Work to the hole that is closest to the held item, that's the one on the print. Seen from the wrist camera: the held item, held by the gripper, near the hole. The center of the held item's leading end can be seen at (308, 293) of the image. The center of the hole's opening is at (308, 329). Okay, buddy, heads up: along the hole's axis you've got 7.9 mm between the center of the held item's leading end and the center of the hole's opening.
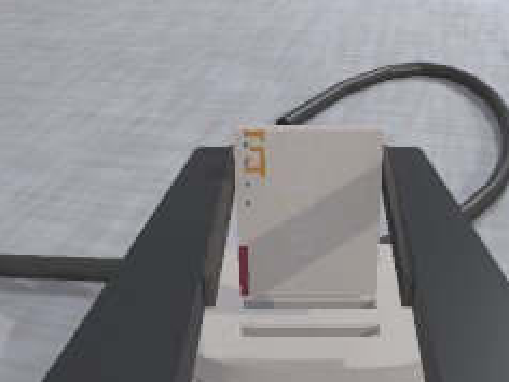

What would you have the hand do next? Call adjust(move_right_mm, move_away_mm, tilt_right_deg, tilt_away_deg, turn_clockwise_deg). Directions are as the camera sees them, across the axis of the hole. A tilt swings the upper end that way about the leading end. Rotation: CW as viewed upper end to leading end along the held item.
adjust(0.0, -0.2, 0, 0, 0)
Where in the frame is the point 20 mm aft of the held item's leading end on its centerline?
(308, 193)
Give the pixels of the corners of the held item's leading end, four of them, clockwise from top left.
(241, 290), (375, 290), (376, 296), (240, 296)
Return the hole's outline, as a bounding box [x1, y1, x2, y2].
[239, 324, 377, 334]
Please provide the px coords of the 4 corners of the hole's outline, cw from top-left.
(240, 324), (376, 324), (377, 334), (239, 334)
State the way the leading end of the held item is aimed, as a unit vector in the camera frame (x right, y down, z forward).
[0.00, 0.95, 0.32]
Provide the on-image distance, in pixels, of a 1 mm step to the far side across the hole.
3.2
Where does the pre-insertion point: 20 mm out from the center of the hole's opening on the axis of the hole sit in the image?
(308, 235)
